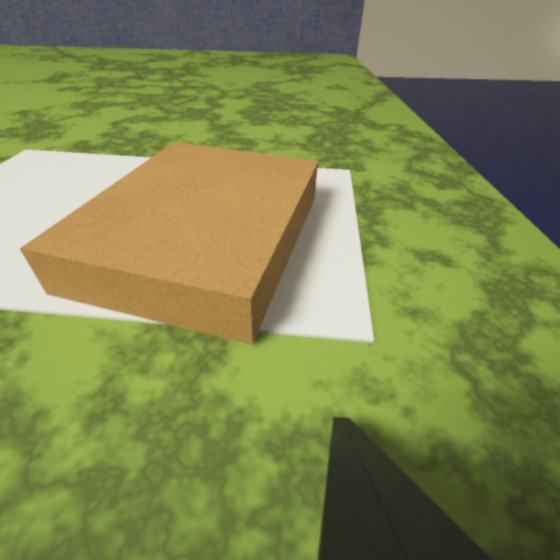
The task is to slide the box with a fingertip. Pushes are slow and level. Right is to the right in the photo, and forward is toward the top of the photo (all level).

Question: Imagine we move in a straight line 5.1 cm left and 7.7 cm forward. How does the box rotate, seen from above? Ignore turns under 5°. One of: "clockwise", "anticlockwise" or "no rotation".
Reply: clockwise

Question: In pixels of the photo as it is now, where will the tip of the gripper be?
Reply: (226, 282)

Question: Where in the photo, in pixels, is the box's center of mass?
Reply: (203, 217)

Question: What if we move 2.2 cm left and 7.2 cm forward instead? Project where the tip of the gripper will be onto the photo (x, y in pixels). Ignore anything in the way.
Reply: (280, 290)

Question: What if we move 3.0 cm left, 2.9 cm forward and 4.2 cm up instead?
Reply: (260, 284)

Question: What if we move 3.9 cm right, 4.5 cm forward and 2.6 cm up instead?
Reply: (426, 292)

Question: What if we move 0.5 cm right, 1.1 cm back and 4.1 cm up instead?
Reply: (384, 390)

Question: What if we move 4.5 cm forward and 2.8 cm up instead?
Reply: (335, 285)

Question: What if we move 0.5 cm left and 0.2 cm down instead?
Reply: (325, 427)
